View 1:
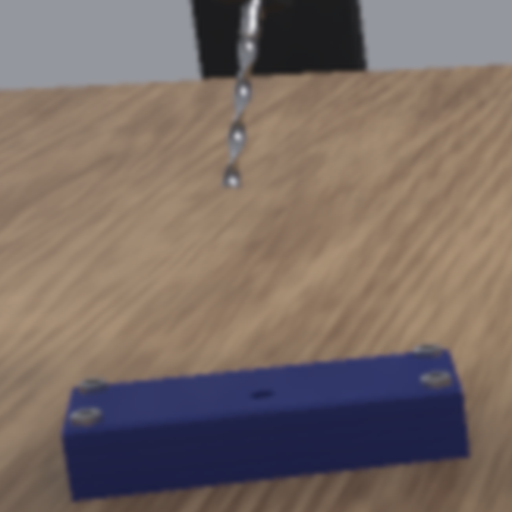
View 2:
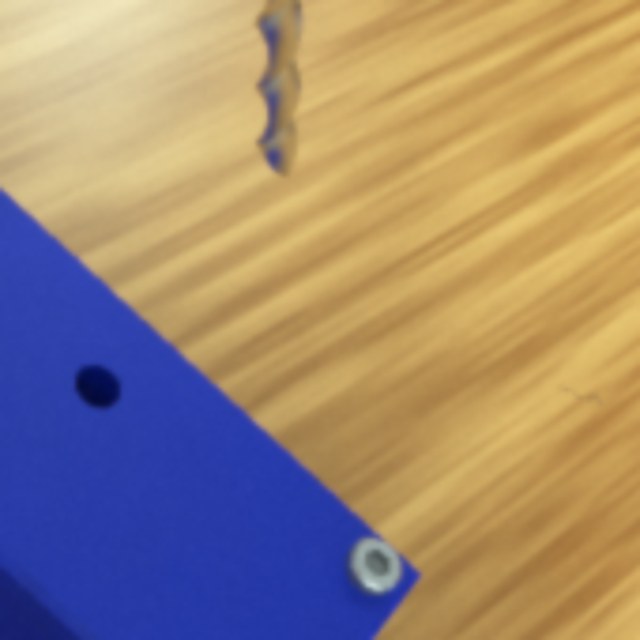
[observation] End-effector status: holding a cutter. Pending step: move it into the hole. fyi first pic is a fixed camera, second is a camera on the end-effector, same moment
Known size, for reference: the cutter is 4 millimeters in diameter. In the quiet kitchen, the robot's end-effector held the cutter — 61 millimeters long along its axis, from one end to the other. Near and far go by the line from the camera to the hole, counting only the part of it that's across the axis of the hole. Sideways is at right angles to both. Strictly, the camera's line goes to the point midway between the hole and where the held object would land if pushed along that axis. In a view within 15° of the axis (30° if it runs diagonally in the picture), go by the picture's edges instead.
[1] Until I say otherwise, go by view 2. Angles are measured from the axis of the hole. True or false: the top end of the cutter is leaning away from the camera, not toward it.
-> False
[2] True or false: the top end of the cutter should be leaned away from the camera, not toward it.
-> True
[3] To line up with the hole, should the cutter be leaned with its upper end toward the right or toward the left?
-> Its upper end should be leaned toward the right.
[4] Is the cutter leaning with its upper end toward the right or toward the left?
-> Its upper end is leaning toward the left.
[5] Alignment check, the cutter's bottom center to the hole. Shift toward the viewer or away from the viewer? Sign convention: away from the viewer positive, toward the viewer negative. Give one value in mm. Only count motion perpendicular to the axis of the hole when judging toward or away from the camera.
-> +0.5
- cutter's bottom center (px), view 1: (230, 187)
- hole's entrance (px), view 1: (261, 394)
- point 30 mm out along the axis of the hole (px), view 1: (244, 263)
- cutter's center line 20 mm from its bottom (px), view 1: (242, 98)
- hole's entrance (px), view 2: (97, 386)
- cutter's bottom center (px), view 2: (276, 159)
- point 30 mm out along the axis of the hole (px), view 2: (201, 248)
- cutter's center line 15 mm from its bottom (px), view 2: (277, 76)
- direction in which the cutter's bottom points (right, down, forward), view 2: [0.01, 0.31, 0.95]
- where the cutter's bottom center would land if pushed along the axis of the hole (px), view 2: (100, 392)
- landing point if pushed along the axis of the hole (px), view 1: (258, 394)
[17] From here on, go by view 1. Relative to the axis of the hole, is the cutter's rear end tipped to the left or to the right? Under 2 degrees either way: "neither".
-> right
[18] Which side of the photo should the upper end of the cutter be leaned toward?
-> The left.
